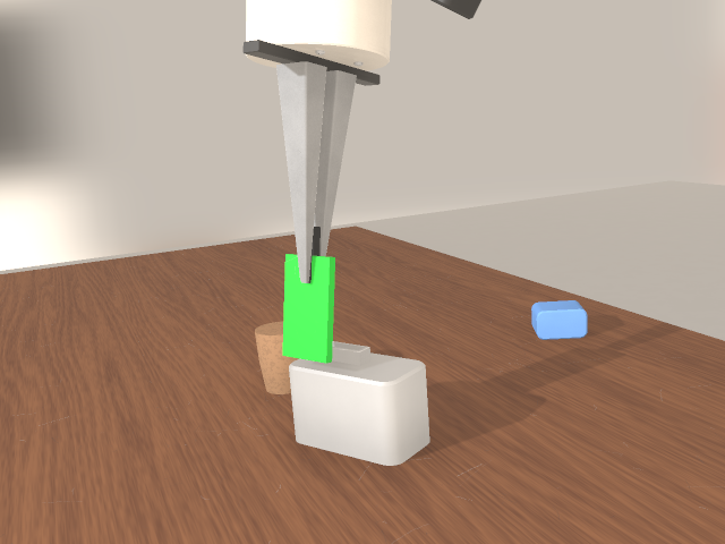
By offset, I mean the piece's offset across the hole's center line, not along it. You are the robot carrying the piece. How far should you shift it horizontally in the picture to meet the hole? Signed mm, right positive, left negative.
+19 mm
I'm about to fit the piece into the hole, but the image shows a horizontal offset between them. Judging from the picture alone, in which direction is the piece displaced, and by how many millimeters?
Left, 19 mm.
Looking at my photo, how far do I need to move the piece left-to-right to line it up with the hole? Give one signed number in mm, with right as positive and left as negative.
+19 mm
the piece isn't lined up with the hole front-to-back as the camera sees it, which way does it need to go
back, away from the camera
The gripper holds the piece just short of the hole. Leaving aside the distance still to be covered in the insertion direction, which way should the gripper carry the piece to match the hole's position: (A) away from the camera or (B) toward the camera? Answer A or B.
A
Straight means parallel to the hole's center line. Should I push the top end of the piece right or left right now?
Left
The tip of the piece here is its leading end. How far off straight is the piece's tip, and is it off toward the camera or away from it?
8°, toward the camera
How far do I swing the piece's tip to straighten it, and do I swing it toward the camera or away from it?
8°, away from the camera
